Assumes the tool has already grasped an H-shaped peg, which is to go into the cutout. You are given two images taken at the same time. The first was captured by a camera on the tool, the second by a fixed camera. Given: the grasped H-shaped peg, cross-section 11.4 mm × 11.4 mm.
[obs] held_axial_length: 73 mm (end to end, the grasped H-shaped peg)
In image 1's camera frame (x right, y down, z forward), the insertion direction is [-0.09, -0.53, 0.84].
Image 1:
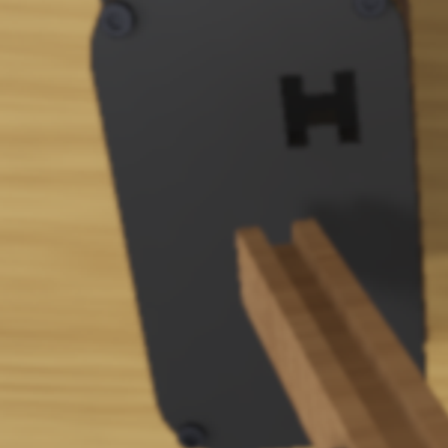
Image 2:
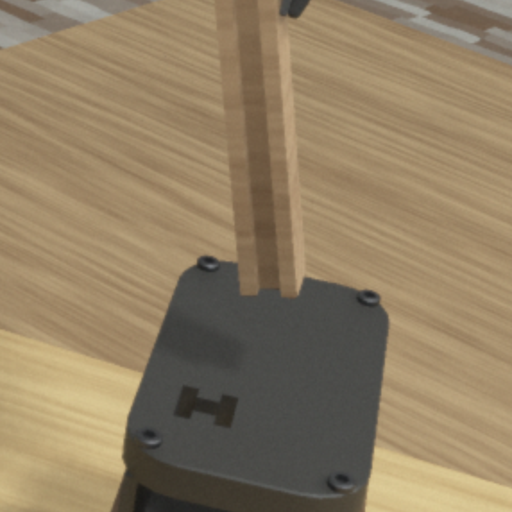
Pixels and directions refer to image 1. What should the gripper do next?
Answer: Tilt the H-shaped peg's back end 14° left, pivoting on its tip. Twist it 3° counterclockwise, as seen from its back end. Shift the H-shaped peg 7 mm right and 15 mm closer to the camera. Then guide it straight in.

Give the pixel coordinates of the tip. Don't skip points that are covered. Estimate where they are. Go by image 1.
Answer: [277, 259]

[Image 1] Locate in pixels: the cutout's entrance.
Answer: [320, 109]

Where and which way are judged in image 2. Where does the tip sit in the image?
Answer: [273, 284]

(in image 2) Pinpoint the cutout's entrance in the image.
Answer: [206, 406]

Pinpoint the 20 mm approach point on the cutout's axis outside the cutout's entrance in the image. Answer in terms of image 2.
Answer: [221, 321]

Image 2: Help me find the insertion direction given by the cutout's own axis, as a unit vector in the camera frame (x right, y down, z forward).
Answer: [-0.13, 0.90, 0.41]

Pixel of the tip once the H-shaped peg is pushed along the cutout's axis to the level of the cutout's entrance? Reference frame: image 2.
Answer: [255, 378]

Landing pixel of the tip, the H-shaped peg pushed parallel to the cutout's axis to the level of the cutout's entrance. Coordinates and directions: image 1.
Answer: [278, 201]
